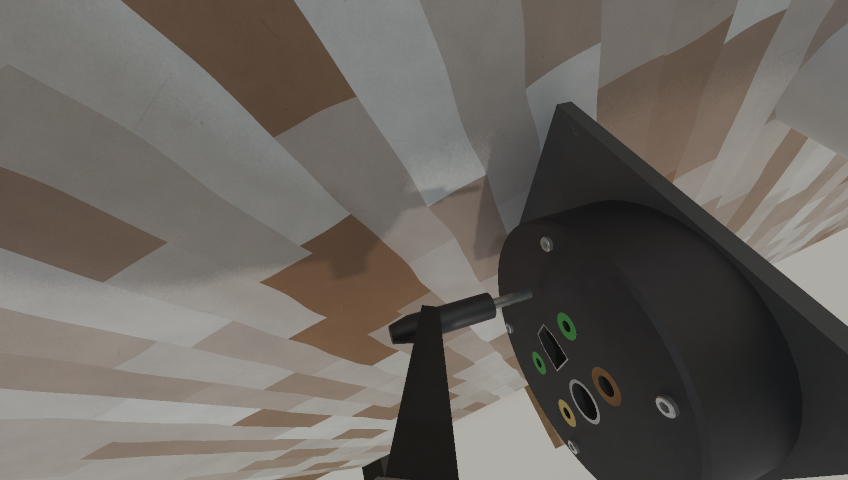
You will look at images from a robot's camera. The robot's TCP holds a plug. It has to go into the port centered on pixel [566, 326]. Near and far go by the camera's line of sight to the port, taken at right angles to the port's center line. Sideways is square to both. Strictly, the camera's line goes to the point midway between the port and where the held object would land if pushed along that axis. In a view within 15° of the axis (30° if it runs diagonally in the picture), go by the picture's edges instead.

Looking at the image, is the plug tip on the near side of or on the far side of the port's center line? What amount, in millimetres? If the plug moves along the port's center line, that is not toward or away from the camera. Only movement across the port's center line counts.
far side, 8.7 mm
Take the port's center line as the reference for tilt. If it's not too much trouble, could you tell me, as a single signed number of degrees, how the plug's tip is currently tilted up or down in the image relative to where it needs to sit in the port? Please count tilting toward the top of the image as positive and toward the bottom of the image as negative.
-2°
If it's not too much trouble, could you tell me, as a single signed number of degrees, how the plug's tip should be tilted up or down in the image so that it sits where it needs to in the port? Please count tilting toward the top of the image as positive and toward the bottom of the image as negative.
+2°
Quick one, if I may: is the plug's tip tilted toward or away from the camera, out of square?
Away
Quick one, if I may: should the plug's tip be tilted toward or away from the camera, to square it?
Toward
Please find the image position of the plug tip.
[530, 293]
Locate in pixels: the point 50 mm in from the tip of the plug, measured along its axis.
[408, 329]
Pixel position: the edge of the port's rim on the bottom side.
[569, 332]
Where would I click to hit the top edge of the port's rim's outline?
[563, 320]
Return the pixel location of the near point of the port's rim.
[569, 325]
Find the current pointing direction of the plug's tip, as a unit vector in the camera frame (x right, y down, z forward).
[0.94, -0.21, 0.28]
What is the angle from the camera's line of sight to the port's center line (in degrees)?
61 deg
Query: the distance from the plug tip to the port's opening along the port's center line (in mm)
3.3 mm
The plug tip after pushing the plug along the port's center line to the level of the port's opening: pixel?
[538, 290]
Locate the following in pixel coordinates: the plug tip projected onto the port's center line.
[558, 329]
